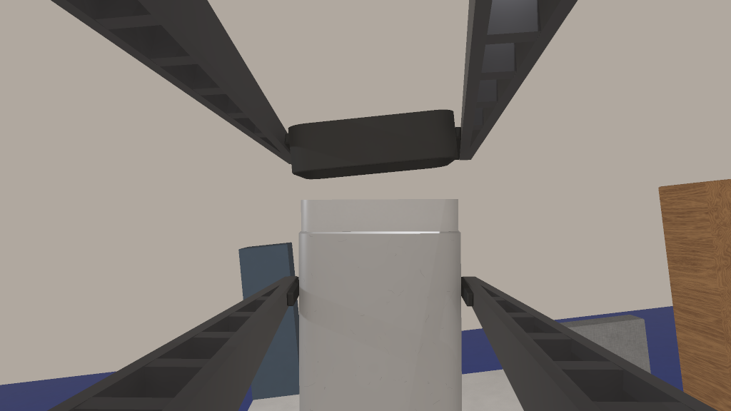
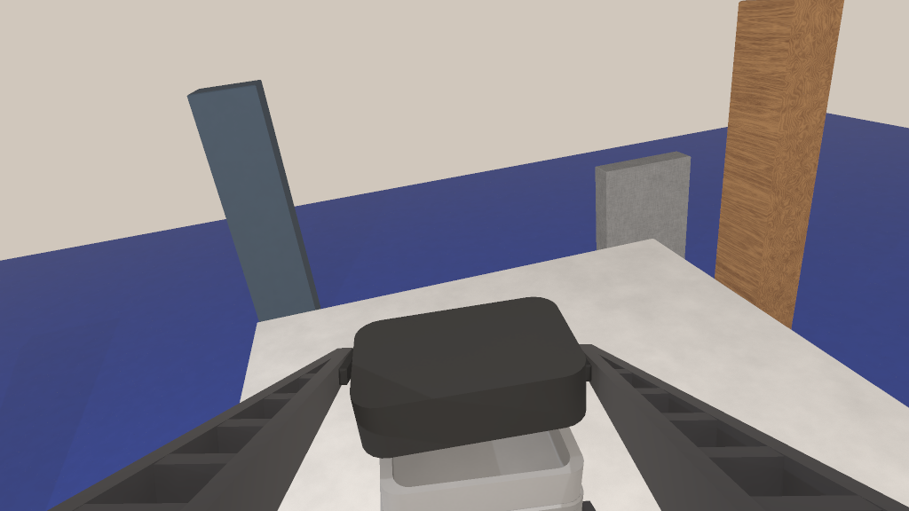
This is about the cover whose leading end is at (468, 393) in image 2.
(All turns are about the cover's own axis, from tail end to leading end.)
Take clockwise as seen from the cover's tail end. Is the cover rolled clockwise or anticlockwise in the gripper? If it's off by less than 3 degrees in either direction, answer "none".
anticlockwise
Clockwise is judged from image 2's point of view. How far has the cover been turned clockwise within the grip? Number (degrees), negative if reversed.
-7
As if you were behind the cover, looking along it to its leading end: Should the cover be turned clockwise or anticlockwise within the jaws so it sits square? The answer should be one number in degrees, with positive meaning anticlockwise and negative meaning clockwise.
-7
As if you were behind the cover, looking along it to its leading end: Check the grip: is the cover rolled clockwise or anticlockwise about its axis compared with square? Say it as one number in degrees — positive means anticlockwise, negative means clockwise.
+7
